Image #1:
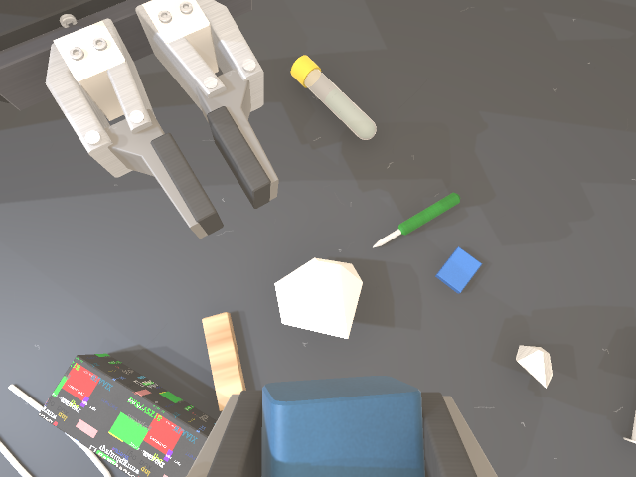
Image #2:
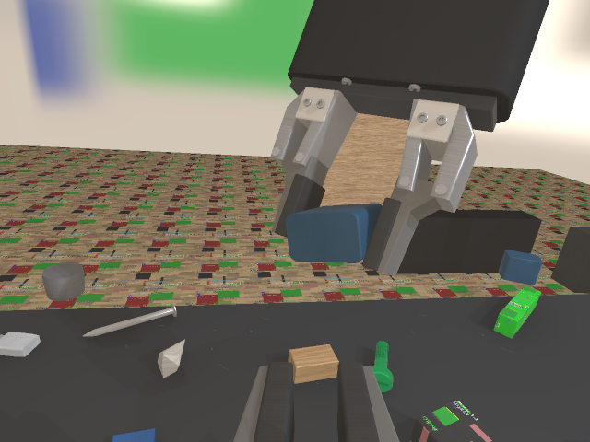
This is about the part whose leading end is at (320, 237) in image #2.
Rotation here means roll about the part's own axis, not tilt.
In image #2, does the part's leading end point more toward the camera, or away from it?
toward
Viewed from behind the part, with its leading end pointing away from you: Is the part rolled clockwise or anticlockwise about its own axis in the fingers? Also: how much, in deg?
18° clockwise
